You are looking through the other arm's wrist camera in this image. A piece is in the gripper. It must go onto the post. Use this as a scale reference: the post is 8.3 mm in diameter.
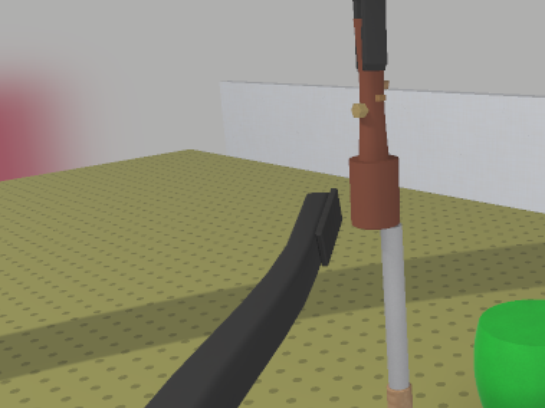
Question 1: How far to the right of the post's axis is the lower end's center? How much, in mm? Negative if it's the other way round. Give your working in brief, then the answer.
Lower end at (375, 223), post at (391, 224)
Gap along the axis ≈ 1.3 mm
Pushed straight on, it lands at (375, 226)
Its miss has a component of 15.2 px to the left
Scale that way ≈ 2.65 px/mm
Offset = 15.2 / 2.65 = 5.7 mm
Final answer: -5.7

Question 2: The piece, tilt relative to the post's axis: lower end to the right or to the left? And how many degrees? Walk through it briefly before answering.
Lower end at (375, 223)
50 mm back along its center line: (371, 89)
If it were straight, that would be at (368, 89)
The difference has a component of 3.3 px to the right
At about 2.78 px/mm, that's 3.3 / 2.78 = 1.2 mm
Its top leans asin(1.2 / 50) = 1° that way, so its lower end points to the left
Final answer: Left, 1°

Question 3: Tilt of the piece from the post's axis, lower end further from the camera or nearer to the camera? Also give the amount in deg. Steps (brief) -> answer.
If it were straight, the piece would be seen about 74° from end-on
It's seen about 74° from end-on
Its top leans 74 - 74 = 0°
Final answer: 0°
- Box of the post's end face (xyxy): [380, 221, 401, 227]
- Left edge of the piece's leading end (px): (351, 223)
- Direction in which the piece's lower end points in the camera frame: [0.02, 0.97, 0.25]
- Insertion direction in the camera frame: [0.05, 0.97, 0.24]
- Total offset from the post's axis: 5.8 mm
